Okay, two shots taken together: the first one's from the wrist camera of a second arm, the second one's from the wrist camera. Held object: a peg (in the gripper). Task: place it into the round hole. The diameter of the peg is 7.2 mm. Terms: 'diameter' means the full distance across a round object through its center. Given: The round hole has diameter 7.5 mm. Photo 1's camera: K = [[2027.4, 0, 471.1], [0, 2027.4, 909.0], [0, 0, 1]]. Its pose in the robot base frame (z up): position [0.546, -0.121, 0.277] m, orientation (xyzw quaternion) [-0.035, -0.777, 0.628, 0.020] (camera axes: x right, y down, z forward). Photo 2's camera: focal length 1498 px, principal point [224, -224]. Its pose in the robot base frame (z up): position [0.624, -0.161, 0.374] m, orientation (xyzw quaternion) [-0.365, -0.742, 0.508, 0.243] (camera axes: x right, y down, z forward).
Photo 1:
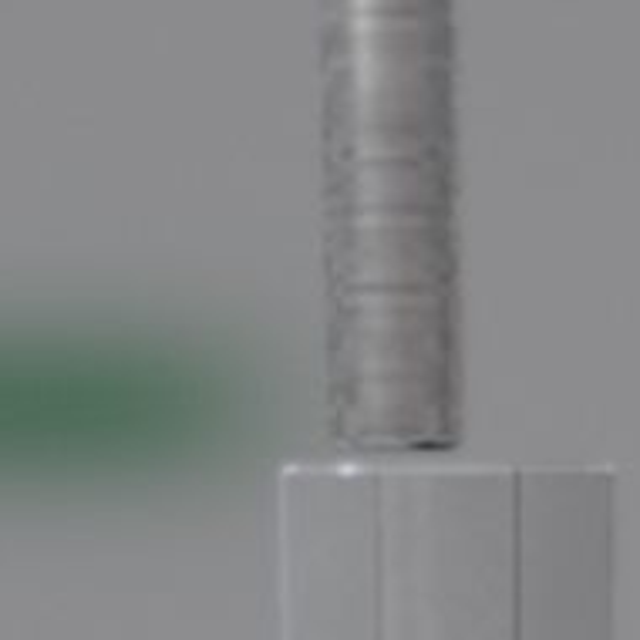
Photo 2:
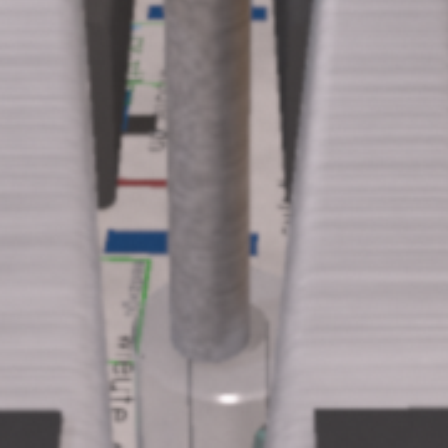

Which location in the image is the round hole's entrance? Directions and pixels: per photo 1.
[447, 464]

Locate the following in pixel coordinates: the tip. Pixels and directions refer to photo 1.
[394, 450]

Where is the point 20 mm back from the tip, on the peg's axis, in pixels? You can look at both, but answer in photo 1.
[390, 40]

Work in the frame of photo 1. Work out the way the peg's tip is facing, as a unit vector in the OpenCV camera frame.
[0.00, 0.98, 0.21]

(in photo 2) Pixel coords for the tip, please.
[210, 337]

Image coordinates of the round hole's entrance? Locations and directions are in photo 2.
[228, 326]

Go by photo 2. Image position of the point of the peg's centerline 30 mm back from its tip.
[207, 47]

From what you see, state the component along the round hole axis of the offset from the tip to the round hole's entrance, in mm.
0.7 mm

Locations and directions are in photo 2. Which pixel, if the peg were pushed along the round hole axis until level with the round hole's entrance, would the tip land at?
[210, 344]

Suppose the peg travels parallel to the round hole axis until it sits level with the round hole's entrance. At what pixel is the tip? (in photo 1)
[394, 464]

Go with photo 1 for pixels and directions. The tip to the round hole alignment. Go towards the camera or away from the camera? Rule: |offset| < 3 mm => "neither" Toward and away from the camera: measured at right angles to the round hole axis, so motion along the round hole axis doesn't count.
neither

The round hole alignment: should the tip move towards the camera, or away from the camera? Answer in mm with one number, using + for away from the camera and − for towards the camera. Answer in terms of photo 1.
0.3

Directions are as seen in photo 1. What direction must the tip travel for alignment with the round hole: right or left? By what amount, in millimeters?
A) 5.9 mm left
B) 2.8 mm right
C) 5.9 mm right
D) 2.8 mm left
B

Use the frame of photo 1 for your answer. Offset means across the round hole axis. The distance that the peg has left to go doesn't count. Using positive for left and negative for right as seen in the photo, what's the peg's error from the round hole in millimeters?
+2.8 mm
